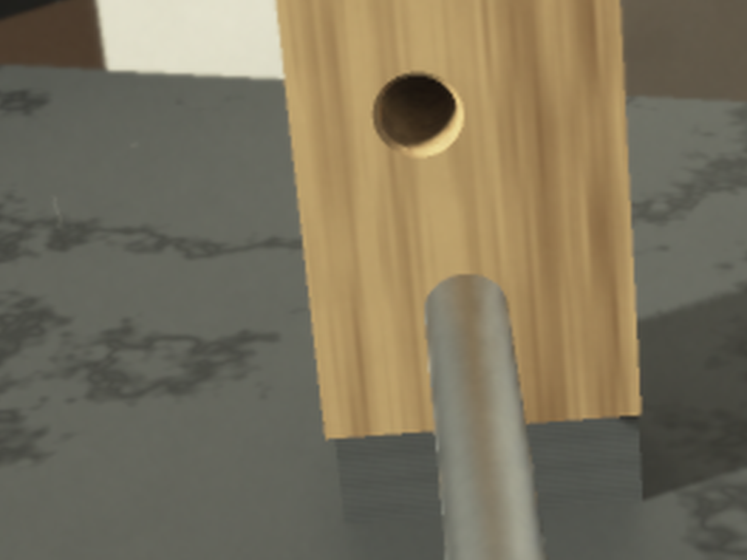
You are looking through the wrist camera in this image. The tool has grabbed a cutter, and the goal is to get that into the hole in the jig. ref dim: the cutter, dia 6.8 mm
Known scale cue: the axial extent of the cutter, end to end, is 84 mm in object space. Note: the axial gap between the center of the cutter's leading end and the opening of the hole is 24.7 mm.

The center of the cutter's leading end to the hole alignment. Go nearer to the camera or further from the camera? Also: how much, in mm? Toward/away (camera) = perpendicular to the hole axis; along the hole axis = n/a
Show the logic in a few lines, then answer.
Leading end at [465, 305], hole at [418, 114]
Gap along the axis ≈ 24.7 mm
Pushed straight in, it lands at [459, 186]
Its miss has a component of 72.8 px further from the camera
Scale that way ≈ 10.14 px/mm
Offset = 72.8 / 10.14 = 7.2 mm
So: 7.2 mm nearer
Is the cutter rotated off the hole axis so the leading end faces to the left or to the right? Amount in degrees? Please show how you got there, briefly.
Leading end at [465, 305]
30 mm back along its center line: [493, 538]
If it were straight, that would be at [474, 500]
The difference has a component of 18.4 px to the right
At about 14.59 px/mm, that's 18.4 / 14.59 = 1.3 mm
Its back end leans asin(1.3 / 30) = 2° that way, so its leading end points to the left
So: 2 deg left
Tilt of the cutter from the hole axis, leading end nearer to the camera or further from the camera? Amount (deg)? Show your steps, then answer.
Leading end at [465, 305]
30 mm back along its center line: [493, 538]
If it were straight, that would be at [474, 500]
The difference has a component of 40.4 px further from the camera
At about 12.6 px/mm, that's 40.4 / 12.6 = 3.2 mm
Its back end leans asin(3.2 / 30) = 6° that way, so its leading end points nearer to the camera
So: 6 deg nearer
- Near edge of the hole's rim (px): [417, 77]
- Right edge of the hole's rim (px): [457, 113]
